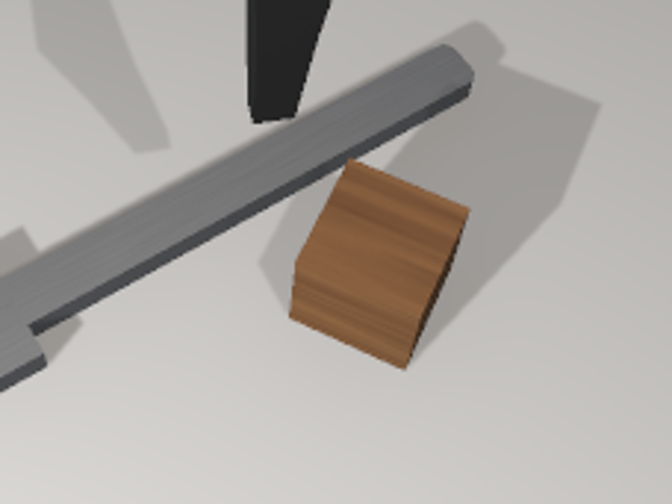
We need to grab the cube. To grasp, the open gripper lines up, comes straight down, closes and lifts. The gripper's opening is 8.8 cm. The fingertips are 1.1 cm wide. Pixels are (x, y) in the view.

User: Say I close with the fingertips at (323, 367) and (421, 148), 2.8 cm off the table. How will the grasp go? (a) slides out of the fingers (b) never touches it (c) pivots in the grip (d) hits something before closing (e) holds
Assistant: e
